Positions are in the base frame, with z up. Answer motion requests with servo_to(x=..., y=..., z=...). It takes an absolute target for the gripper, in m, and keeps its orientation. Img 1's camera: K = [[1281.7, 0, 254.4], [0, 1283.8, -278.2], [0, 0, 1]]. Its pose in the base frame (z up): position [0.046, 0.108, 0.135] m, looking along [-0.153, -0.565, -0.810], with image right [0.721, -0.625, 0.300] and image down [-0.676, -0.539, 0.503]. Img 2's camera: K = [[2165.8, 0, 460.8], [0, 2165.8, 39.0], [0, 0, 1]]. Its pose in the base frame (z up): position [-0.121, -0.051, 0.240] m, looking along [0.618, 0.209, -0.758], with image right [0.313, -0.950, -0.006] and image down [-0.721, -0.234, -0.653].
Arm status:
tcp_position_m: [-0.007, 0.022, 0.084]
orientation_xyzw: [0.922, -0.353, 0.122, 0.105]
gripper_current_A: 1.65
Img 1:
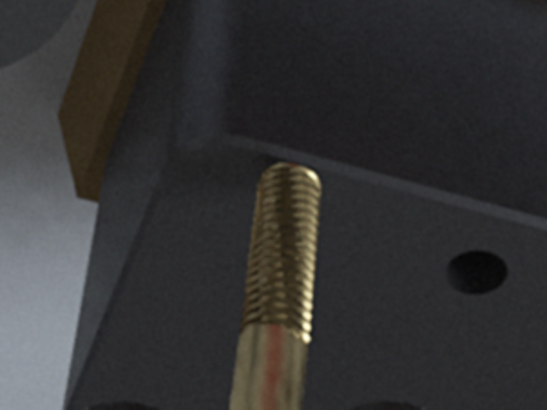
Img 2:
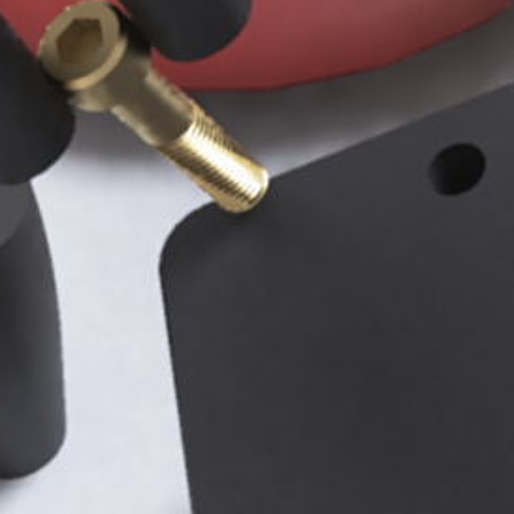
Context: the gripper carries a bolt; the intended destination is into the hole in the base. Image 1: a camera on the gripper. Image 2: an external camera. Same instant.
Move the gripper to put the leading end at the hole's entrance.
servo_to(x=-0.002, y=0.000, z=0.090)
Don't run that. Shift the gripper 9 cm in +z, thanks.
servo_to(x=-0.007, y=0.022, z=0.174)
